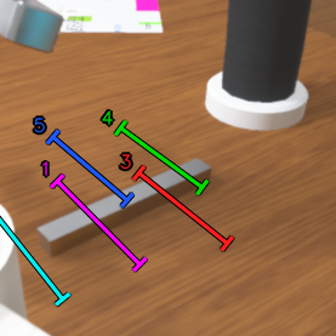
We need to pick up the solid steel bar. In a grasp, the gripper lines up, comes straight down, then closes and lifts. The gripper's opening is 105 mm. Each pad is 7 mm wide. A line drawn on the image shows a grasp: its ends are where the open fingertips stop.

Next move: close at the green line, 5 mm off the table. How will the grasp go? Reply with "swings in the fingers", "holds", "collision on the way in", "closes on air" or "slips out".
swings in the fingers
